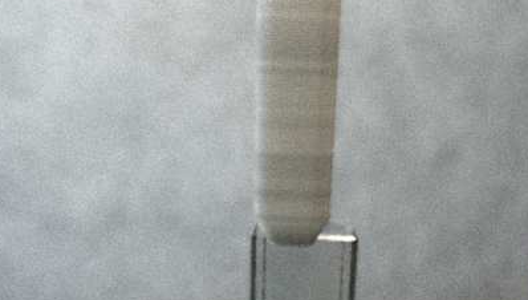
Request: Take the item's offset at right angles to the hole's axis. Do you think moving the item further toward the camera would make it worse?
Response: Yes

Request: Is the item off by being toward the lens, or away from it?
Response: Toward the lens, 10.0 mm.

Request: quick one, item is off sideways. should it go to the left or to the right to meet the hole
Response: to the right
